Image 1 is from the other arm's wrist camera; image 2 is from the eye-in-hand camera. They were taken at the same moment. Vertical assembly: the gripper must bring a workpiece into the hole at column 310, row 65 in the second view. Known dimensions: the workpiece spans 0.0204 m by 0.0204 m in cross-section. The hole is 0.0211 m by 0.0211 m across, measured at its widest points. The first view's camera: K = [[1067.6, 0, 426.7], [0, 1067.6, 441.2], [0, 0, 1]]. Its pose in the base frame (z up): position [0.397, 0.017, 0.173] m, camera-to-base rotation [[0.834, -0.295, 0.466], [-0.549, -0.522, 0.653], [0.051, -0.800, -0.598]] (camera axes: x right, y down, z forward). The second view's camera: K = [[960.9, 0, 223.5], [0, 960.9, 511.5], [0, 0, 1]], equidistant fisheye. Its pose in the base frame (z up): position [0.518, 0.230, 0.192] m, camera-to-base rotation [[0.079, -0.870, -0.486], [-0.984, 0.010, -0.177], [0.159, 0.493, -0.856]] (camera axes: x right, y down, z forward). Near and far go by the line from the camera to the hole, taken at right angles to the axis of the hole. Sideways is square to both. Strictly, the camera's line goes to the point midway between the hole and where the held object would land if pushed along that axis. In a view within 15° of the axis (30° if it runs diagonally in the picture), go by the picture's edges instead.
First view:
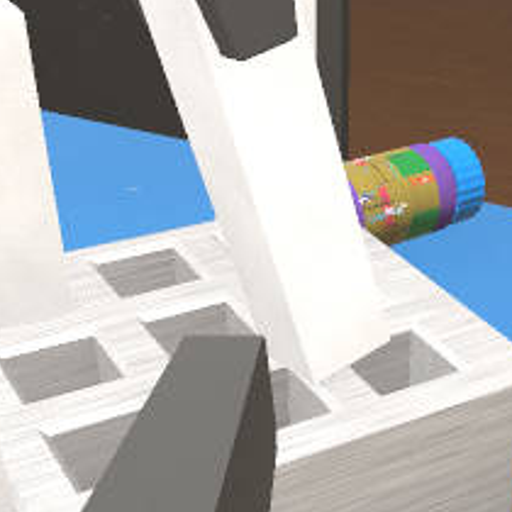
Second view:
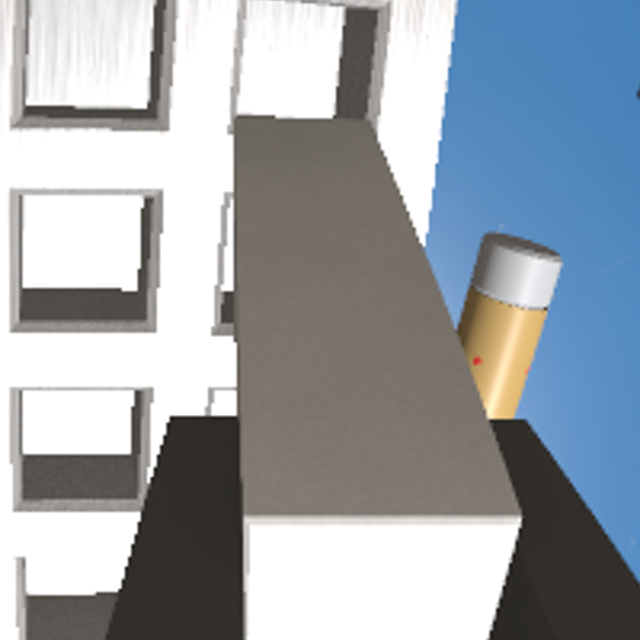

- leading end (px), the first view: (327, 350)
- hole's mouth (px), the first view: (397, 355)
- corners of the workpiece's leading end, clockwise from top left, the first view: (269, 357), (338, 317), (388, 342), (316, 385)
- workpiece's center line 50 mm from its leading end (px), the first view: (260, 134)
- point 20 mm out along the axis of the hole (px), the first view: (401, 278)
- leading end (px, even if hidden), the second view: (299, 179)
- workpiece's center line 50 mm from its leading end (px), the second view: (329, 349)
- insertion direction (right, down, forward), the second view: [-0.16, -0.49, 0.86]
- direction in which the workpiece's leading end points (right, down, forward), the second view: [0.00, -0.66, 0.75]
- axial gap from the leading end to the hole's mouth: 6.0 mm
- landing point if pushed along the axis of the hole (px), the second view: (290, 172)
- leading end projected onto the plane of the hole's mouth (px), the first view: (328, 373)
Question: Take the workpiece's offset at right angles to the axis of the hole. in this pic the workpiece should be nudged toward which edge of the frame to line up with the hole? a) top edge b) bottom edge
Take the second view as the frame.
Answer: a
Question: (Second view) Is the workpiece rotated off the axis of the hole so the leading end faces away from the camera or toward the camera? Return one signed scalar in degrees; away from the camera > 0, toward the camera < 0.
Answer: 3
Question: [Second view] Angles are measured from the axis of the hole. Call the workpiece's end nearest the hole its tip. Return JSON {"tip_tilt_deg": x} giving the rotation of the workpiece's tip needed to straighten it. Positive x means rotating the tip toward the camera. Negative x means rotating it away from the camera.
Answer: {"tip_tilt_deg": 3}
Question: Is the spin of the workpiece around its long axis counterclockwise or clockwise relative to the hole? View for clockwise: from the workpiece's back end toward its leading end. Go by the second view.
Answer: counterclockwise
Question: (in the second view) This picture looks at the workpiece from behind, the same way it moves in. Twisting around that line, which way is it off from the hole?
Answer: Counterclockwise.
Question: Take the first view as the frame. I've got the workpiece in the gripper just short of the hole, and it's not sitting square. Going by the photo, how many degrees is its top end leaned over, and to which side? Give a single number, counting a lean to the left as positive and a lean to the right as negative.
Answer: 15°
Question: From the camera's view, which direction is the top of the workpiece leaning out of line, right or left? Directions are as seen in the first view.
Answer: Left
